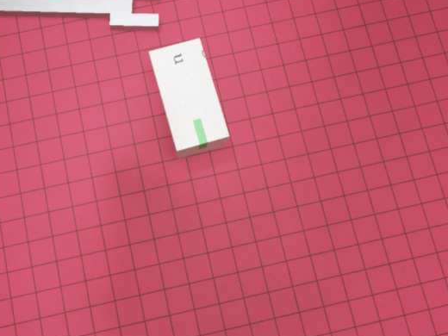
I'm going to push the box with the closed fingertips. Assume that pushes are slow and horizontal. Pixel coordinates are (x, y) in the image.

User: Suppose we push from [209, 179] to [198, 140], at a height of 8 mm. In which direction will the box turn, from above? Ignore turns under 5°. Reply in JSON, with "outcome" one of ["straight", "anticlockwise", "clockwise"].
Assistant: {"outcome": "straight"}
